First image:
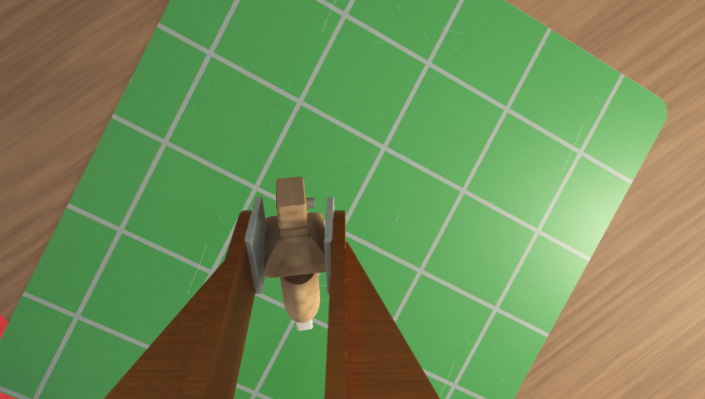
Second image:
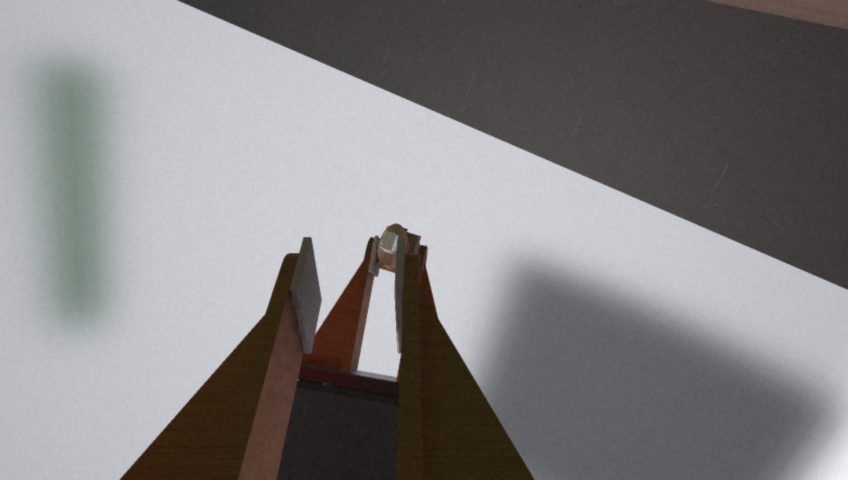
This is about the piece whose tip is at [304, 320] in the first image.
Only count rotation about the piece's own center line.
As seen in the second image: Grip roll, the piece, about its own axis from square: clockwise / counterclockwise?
clockwise
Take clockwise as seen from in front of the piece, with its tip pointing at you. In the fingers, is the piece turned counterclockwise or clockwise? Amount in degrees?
8° clockwise
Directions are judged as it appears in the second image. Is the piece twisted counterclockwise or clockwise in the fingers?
clockwise
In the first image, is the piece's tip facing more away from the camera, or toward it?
away
